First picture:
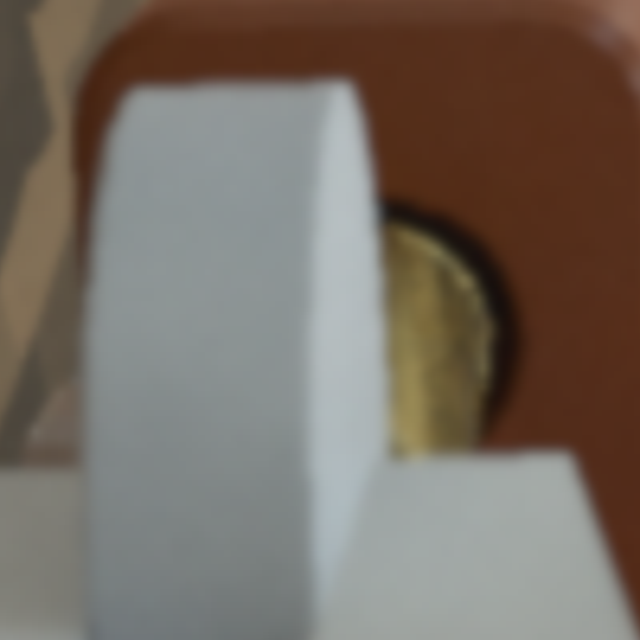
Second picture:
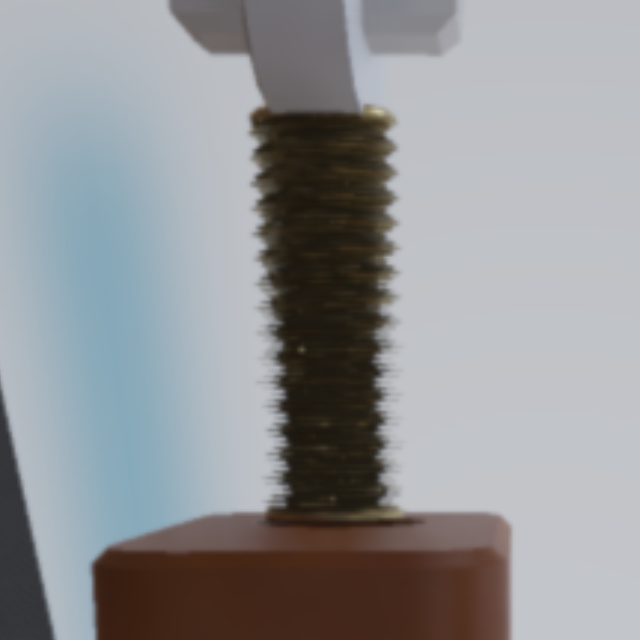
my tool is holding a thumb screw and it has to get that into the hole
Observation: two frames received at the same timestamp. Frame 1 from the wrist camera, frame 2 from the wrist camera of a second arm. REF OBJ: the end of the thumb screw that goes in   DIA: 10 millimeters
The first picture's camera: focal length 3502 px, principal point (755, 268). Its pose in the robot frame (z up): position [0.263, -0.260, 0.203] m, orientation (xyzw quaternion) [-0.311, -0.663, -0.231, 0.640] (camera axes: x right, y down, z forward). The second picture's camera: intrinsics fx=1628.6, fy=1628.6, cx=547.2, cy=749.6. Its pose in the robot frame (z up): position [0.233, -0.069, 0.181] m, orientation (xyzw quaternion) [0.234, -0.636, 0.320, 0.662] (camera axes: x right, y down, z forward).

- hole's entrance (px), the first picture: (377, 340)
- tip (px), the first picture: (366, 340)
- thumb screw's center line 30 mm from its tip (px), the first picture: (287, 573)
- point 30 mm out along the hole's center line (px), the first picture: (303, 573)
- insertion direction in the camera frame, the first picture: [-0.03, -0.22, 0.97]
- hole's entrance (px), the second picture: (340, 522)
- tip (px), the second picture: (334, 519)
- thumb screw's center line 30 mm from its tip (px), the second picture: (321, 56)
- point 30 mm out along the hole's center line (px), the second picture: (328, 58)
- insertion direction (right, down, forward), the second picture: [0.00, 0.98, 0.20]
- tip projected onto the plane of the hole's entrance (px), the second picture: (334, 521)
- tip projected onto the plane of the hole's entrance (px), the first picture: (366, 339)
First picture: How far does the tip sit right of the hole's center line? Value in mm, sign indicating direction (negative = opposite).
-0.4
